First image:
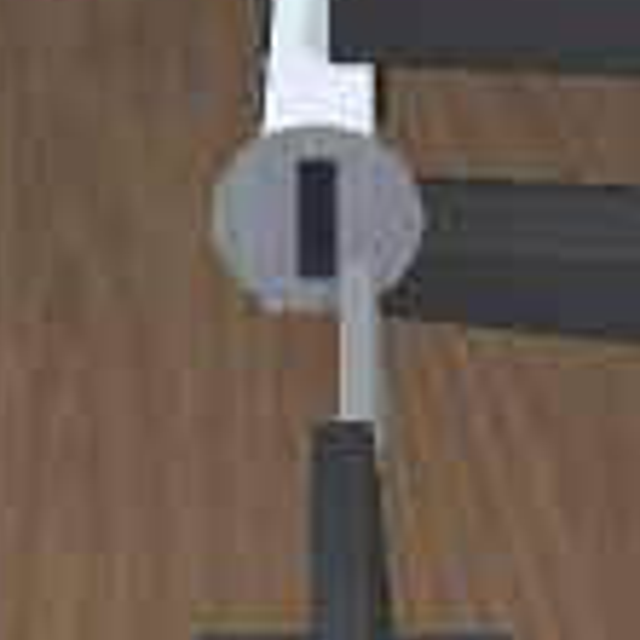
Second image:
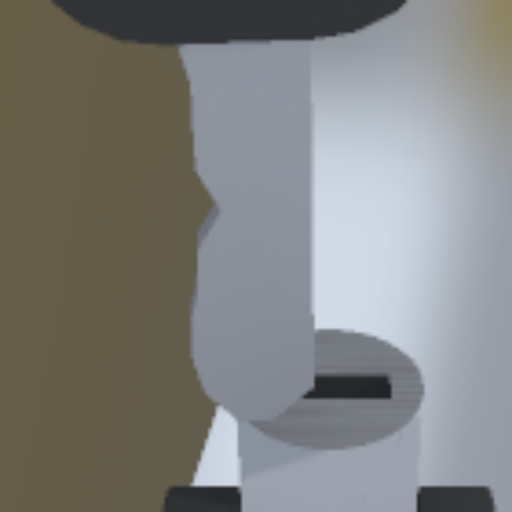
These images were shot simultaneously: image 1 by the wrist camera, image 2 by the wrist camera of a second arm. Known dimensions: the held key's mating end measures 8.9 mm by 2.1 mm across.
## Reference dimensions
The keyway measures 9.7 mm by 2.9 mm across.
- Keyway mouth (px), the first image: x=317, y=220
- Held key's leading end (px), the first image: x=362, y=292
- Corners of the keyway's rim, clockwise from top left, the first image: x=296, y=158, x=338, y=158, x=337, y=280, x=297, y=280
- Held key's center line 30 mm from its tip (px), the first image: x=361, y=536
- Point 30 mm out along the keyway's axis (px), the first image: x=308, y=458
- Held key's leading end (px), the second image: x=255, y=411
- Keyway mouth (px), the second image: x=329, y=386
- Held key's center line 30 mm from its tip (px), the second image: x=240, y=51
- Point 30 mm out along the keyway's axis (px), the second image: x=329, y=31
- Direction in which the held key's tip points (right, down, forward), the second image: [0.00, 0.77, 0.64]
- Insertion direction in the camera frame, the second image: [0.00, 0.77, 0.64]
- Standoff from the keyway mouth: 0.2 mm
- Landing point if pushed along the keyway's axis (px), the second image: x=255, y=413
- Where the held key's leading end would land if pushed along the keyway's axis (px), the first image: x=362, y=290
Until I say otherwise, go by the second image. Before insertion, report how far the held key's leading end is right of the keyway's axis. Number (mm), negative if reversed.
-5.8
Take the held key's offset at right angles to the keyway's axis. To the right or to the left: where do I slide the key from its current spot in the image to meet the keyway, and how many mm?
To the right, 5.8 mm
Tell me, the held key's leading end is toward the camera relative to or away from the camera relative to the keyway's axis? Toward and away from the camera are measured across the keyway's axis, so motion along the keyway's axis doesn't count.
Toward
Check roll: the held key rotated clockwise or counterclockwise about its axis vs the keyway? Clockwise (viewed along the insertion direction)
Counterclockwise
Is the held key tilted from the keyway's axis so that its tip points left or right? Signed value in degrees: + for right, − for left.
0.0
